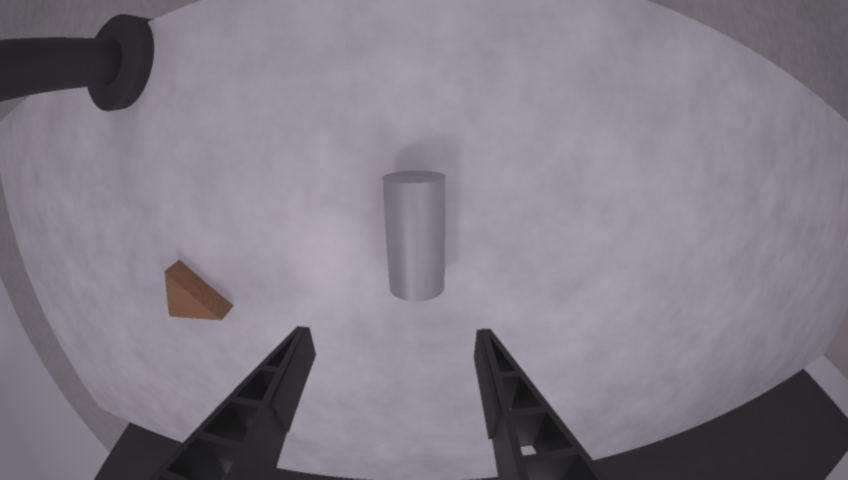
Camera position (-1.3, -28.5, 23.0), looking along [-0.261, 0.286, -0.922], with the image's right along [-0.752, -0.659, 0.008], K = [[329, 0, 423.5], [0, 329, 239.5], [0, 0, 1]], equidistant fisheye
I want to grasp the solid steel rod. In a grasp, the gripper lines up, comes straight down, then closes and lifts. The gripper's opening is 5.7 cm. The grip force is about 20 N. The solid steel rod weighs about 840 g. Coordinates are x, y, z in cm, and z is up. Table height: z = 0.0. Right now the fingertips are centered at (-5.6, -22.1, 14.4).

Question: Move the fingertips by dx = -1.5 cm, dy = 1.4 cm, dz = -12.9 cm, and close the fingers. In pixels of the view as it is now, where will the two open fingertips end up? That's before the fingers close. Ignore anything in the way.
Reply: (370, 246) and (449, 246)

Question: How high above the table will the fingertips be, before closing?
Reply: 1.5 cm

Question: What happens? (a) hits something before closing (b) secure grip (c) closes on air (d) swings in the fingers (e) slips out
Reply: b

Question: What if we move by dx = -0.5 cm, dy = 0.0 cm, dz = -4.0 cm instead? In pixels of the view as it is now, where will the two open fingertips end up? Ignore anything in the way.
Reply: (346, 291) and (470, 292)

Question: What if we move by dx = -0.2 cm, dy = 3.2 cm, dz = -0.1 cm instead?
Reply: (281, 381) and (418, 390)

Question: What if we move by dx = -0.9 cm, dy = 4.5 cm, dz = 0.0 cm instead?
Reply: (282, 403) and (411, 412)

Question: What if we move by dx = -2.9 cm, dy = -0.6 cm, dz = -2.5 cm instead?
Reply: (391, 331) and (520, 329)

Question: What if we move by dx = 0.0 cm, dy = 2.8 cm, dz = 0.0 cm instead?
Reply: (281, 376) and (422, 384)

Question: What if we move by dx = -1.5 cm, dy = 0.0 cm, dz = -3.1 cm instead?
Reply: (360, 314) and (488, 314)

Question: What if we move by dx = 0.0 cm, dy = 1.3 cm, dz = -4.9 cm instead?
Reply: (327, 291) and (442, 292)

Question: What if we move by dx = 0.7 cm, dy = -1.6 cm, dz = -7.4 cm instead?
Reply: (358, 223) and (466, 223)
